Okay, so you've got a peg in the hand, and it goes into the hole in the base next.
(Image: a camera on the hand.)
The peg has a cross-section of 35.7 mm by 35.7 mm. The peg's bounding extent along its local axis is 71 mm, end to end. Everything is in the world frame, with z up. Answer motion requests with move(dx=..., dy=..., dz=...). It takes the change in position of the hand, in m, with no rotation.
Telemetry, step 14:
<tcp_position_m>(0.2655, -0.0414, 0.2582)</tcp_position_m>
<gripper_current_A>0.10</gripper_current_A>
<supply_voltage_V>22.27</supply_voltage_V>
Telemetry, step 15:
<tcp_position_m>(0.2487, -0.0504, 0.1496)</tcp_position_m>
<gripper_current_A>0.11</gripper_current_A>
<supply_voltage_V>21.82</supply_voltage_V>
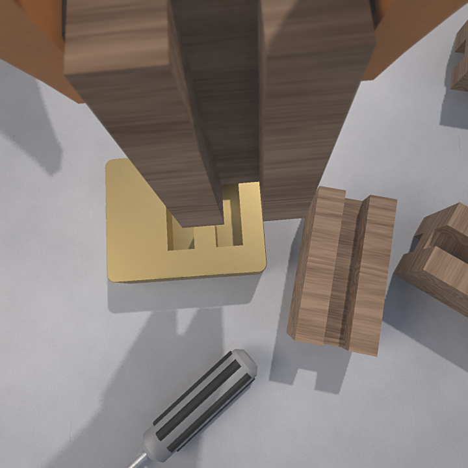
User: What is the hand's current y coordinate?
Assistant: -0.0504
